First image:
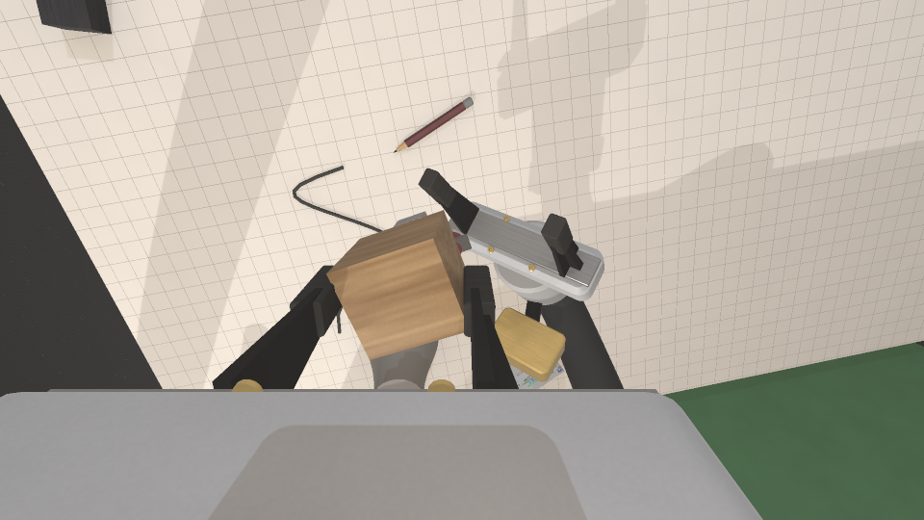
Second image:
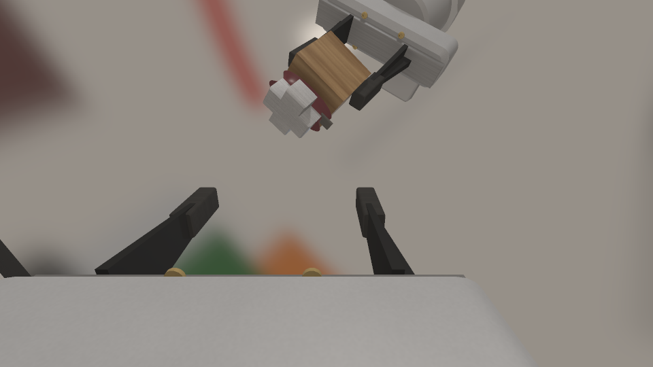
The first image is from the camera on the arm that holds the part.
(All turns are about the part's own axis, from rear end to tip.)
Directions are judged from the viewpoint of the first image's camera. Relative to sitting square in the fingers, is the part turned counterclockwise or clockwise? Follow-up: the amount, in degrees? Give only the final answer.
20° counterclockwise
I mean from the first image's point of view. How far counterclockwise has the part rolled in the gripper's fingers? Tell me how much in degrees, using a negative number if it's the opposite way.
20
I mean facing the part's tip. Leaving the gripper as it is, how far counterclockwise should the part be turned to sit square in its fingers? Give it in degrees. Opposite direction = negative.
20
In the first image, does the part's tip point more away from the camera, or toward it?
Away
